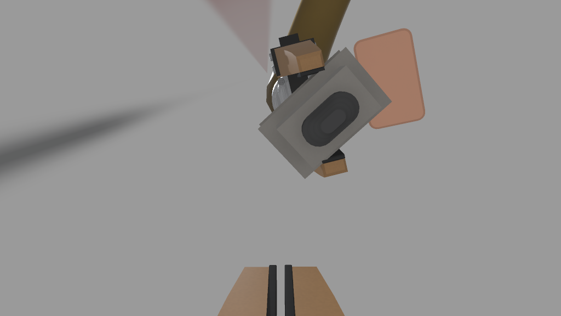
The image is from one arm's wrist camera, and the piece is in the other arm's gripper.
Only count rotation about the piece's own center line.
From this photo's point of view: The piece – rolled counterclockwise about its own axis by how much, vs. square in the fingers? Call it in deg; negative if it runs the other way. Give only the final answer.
29
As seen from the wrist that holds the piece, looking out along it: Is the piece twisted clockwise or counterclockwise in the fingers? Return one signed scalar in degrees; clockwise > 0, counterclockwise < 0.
29
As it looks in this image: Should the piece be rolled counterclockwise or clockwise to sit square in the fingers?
clockwise
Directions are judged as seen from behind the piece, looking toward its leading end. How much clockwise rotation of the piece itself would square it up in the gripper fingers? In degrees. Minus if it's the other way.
-29
